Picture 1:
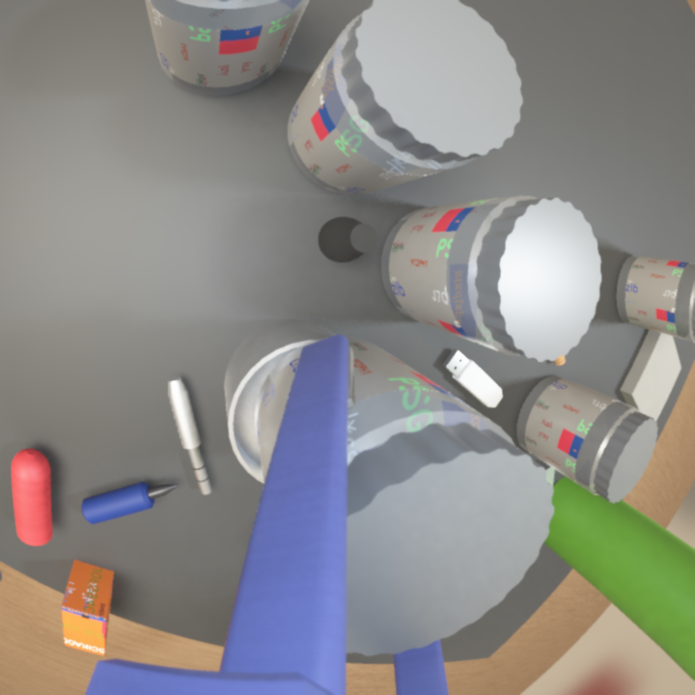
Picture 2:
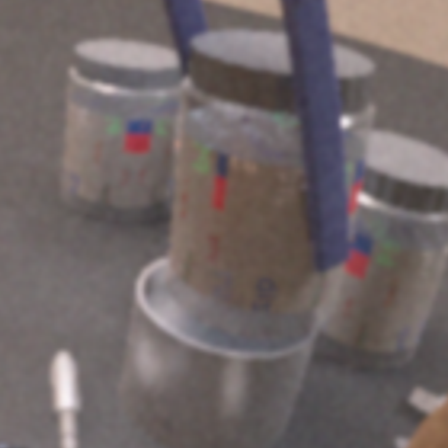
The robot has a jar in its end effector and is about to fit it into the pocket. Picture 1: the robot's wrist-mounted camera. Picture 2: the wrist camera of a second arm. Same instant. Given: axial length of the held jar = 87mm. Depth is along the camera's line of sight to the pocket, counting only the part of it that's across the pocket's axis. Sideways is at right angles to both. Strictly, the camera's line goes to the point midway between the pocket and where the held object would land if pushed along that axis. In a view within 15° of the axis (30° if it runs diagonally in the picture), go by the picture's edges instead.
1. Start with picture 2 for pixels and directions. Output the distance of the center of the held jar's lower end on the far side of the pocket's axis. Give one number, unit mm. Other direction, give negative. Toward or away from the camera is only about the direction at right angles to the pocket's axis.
5.8
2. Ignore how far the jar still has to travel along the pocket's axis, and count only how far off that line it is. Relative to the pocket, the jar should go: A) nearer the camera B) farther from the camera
A
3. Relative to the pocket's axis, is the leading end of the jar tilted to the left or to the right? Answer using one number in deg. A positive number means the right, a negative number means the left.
3.1
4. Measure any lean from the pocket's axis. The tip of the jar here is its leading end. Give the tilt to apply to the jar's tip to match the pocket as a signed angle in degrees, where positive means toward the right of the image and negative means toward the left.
-3.1°
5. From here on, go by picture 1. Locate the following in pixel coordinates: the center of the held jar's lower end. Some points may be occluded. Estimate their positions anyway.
(334, 413)
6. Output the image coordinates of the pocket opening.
(313, 423)
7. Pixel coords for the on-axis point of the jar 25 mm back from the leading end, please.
(353, 442)
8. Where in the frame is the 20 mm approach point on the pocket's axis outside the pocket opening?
(328, 446)
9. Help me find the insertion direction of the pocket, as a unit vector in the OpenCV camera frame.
[-0.34, -0.25, 0.91]
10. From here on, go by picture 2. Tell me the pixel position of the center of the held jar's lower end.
(250, 292)
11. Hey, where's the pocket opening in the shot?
(229, 300)
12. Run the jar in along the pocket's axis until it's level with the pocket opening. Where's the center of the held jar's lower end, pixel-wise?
(249, 296)
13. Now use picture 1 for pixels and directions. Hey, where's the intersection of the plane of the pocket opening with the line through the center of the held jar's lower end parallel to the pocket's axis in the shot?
(333, 411)
